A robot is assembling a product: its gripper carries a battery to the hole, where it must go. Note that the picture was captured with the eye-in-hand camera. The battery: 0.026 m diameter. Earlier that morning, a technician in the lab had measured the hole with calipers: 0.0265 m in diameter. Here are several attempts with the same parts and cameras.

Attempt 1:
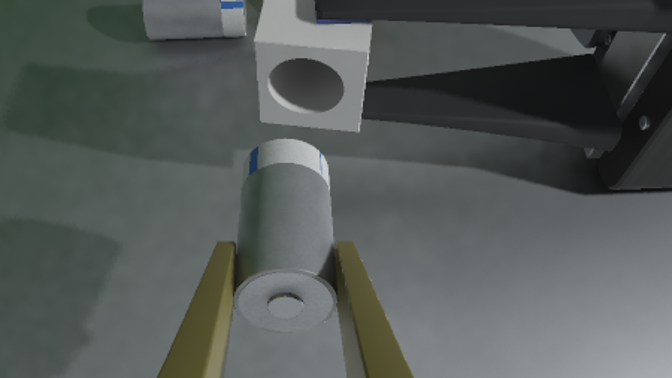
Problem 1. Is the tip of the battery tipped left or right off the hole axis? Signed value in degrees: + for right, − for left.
-7

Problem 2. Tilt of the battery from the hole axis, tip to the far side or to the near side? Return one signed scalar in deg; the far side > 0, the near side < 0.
14

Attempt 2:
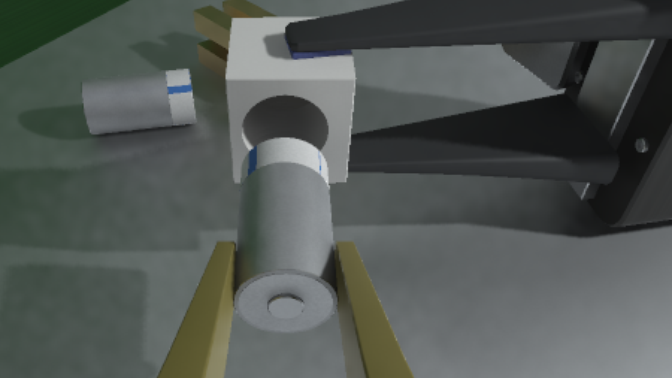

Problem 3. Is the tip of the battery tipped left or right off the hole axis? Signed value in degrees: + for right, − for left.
0

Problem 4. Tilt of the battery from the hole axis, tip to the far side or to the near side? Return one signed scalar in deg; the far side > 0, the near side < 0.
0

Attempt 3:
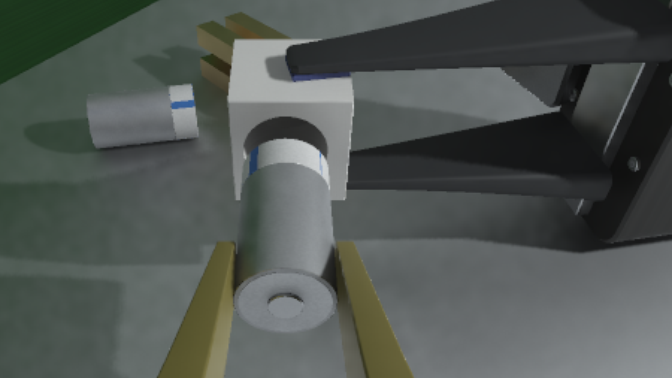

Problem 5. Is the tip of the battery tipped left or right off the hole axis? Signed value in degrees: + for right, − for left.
0

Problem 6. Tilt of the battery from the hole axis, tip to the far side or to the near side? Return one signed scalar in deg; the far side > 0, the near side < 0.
0

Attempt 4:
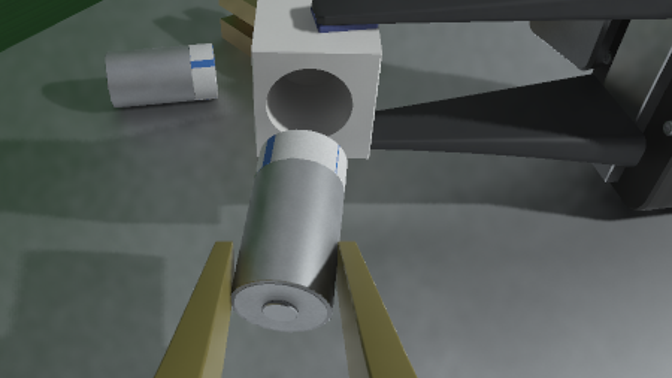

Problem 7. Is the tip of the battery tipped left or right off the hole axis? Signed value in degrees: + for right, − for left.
6

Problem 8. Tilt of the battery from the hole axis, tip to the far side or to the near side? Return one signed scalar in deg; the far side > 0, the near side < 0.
-7

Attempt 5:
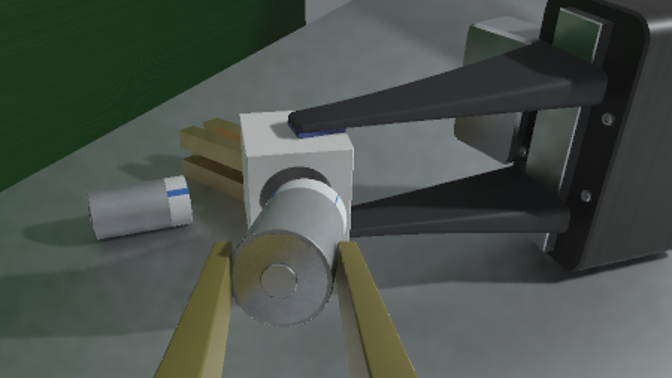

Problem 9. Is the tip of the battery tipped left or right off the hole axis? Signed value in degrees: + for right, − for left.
12

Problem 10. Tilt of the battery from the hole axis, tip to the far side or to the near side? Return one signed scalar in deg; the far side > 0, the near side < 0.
18

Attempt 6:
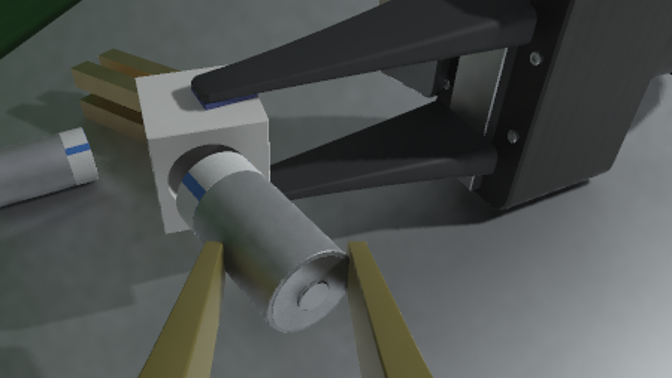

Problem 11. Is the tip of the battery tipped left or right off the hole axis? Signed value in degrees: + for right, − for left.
-18
